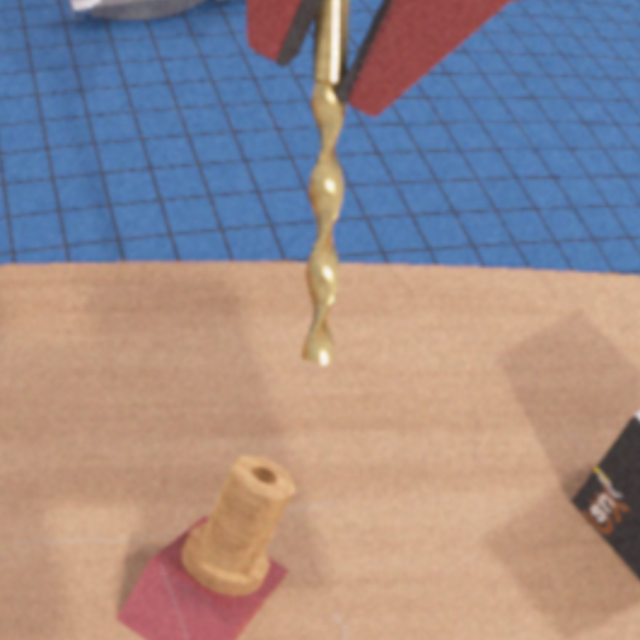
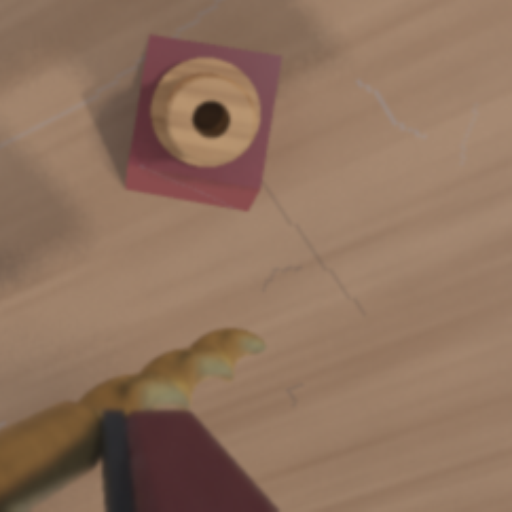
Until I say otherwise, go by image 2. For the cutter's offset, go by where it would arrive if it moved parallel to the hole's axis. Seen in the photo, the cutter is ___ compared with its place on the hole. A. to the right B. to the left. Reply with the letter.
A
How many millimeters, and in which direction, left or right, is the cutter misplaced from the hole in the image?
1.4 mm, right
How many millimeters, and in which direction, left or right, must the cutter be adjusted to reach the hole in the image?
1.4 mm, left
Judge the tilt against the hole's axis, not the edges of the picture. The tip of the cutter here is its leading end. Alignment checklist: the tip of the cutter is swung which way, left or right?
right
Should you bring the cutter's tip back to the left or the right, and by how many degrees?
The left, 21°
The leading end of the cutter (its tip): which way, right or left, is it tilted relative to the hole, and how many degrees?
Right, 21°
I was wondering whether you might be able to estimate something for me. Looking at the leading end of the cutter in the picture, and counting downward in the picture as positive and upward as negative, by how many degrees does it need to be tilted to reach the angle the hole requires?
-5°
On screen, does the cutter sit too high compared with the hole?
No
